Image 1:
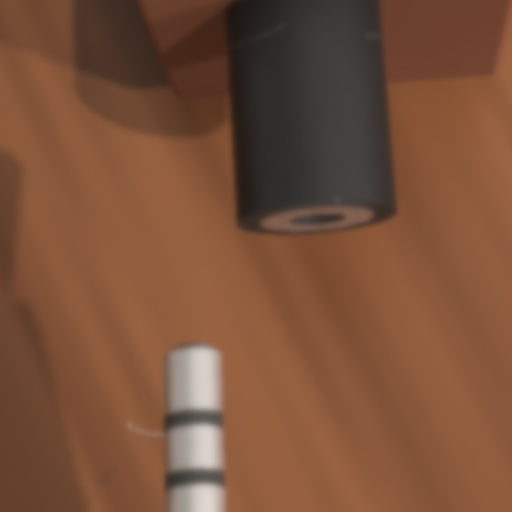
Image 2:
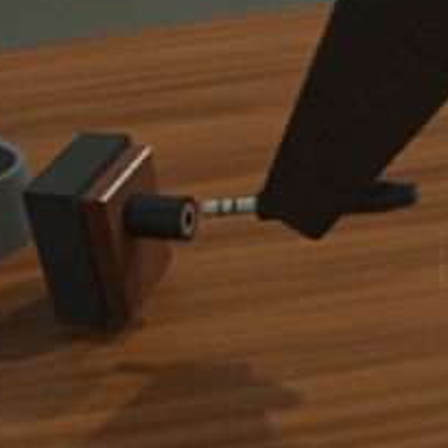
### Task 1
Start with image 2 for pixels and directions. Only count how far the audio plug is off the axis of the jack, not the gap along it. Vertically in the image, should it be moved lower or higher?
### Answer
Lower
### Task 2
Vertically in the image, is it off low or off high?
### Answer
High
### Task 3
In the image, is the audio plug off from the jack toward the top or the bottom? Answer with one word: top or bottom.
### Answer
top
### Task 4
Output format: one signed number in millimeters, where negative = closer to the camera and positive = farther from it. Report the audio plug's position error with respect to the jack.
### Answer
-11.1
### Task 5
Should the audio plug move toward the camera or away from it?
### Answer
away
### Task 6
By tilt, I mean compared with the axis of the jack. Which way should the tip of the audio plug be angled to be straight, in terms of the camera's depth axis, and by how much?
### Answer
Toward the camera, 5°
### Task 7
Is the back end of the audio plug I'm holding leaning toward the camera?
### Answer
Yes.
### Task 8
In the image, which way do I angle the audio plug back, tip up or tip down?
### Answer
Tip up
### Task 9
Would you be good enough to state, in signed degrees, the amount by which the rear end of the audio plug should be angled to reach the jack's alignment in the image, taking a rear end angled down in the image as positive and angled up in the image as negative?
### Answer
+7°
